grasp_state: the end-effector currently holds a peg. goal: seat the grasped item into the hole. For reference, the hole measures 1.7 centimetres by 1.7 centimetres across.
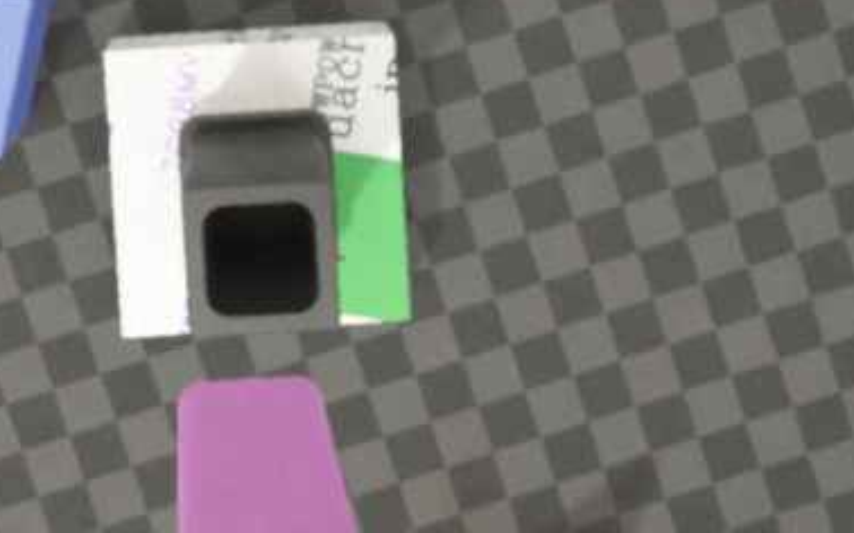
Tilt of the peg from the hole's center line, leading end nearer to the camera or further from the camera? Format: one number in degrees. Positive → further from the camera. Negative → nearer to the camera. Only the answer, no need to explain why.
0
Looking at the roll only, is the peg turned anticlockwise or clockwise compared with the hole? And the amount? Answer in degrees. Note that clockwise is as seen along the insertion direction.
clockwise, 1°
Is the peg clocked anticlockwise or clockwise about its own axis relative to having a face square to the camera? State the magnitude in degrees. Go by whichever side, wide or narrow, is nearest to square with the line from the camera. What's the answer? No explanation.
clockwise, 5°
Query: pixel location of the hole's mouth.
[260, 259]
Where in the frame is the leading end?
[251, 449]
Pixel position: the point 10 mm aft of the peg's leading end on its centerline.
[258, 500]
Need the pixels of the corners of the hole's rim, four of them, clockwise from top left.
[200, 206], [314, 199], [321, 312], [207, 319]
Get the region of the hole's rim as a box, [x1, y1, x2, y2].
[200, 199, 321, 319]
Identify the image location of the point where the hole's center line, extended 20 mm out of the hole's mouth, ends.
[262, 311]
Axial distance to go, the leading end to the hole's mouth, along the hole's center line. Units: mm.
59 mm
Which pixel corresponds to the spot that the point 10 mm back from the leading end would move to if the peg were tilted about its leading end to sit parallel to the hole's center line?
[252, 500]
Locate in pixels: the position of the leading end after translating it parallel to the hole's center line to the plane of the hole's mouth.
[248, 254]
